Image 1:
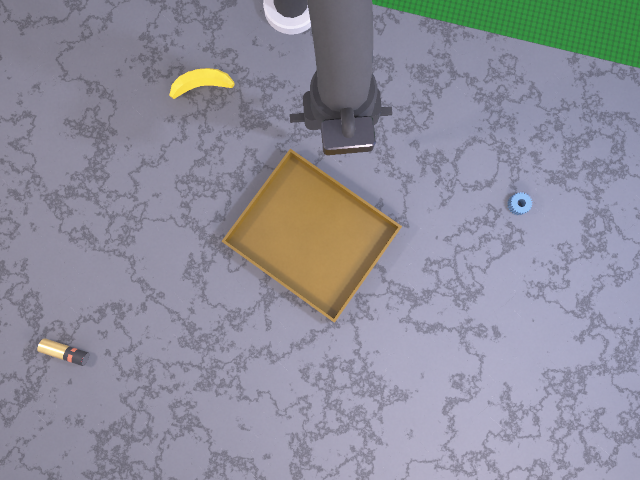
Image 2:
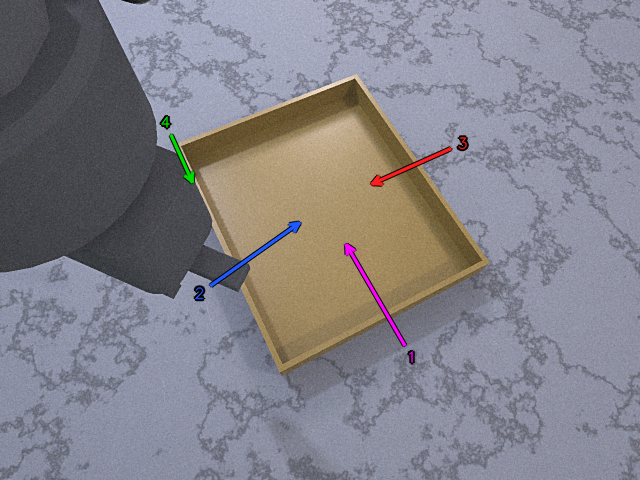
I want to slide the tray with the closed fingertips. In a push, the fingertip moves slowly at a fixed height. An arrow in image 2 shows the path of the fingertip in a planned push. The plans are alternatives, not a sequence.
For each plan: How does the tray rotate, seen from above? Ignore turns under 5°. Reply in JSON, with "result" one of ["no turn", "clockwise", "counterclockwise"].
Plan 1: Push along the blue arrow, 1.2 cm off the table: {"result": "no turn"}
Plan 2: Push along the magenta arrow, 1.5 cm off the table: {"result": "no turn"}
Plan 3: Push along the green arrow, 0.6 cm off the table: {"result": "counterclockwise"}
